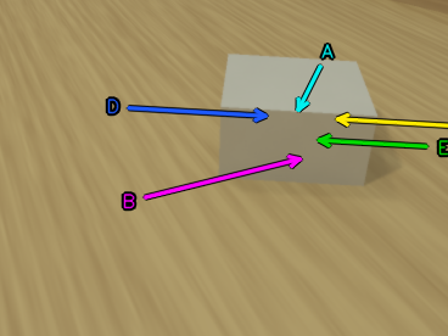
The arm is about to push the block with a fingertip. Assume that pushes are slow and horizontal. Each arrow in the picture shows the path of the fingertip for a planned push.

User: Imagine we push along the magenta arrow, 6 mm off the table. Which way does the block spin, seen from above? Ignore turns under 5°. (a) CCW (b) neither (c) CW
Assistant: a
